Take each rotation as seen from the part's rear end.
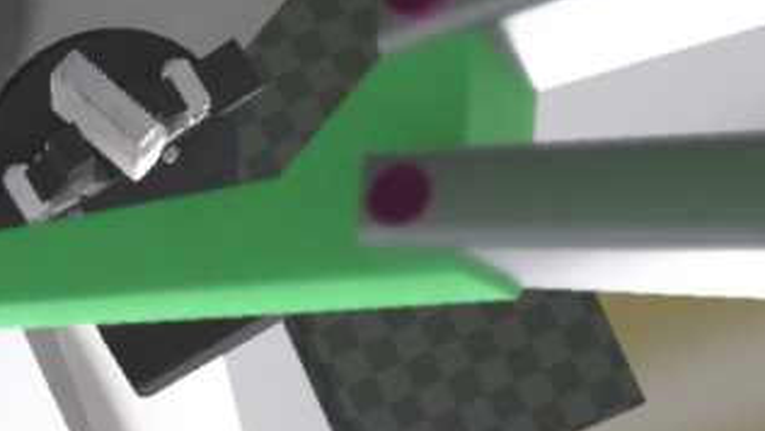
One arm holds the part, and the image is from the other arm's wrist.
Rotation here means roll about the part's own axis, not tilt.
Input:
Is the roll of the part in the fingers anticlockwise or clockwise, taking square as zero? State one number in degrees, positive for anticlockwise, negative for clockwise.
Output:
-16
